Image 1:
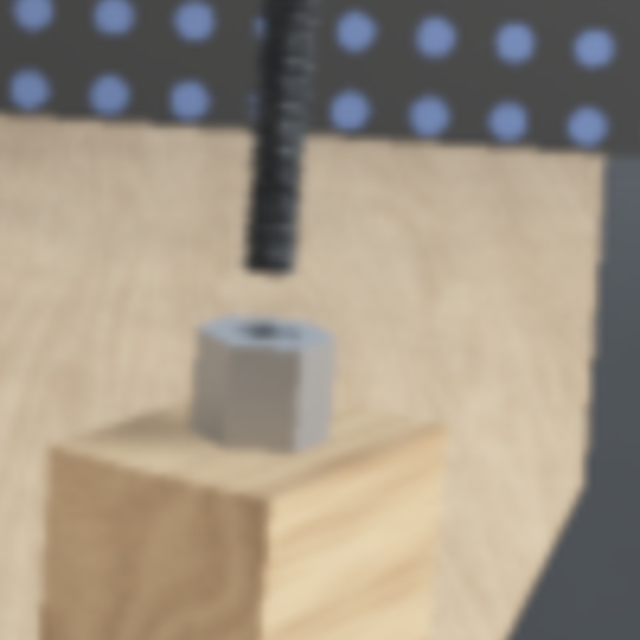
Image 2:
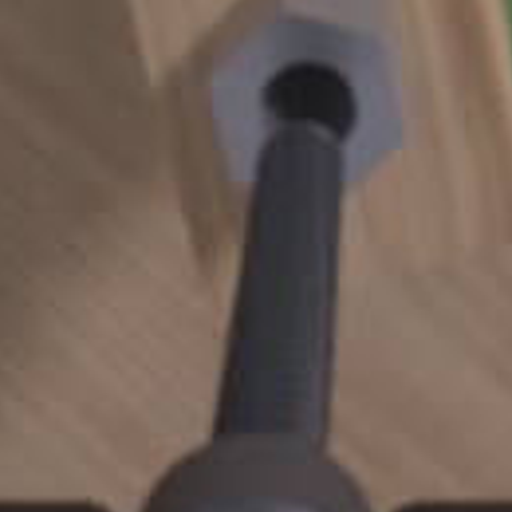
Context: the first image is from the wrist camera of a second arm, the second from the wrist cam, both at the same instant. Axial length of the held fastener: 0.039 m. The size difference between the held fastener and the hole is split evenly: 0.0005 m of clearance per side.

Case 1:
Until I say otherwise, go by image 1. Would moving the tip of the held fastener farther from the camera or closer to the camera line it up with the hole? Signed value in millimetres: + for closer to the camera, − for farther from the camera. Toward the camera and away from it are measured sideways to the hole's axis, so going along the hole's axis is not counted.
0

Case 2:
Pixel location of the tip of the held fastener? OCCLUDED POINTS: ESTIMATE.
(268, 271)

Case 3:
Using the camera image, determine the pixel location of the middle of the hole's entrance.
(266, 331)

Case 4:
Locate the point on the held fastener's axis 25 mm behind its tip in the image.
(287, 26)

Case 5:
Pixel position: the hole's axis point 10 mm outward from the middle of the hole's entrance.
(274, 235)

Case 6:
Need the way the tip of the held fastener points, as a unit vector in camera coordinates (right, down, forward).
[-0.07, 0.99, 0.15]

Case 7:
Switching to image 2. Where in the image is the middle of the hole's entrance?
(307, 110)

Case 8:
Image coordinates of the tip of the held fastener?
(301, 163)

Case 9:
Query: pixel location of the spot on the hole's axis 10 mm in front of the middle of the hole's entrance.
(298, 187)

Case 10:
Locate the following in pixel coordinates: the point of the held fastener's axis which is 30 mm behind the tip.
(263, 490)

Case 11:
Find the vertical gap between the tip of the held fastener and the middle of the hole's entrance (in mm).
6 mm

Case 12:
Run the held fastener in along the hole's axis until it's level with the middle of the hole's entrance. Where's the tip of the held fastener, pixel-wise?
(307, 115)

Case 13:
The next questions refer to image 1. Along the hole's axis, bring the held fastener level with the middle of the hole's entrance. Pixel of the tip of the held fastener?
(264, 332)
